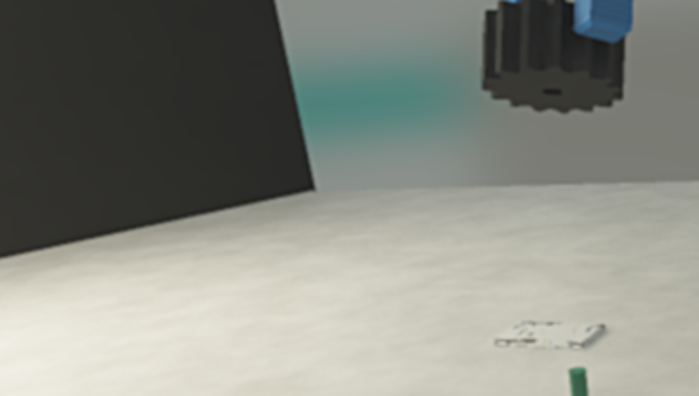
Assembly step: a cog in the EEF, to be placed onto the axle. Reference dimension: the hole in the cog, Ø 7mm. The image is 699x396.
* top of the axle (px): (577, 369)
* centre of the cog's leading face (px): (553, 92)
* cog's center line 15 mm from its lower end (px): (554, 41)
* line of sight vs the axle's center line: 70.8°
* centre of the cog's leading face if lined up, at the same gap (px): (549, 92)
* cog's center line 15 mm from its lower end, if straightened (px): (547, 38)
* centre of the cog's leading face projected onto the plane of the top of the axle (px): (580, 370)

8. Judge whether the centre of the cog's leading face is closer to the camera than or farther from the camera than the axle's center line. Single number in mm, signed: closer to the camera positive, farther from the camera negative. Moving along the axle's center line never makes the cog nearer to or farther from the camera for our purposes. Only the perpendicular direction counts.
0.4

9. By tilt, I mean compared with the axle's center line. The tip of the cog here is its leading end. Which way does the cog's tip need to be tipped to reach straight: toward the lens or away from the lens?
Away from the lens, by 18.5°.
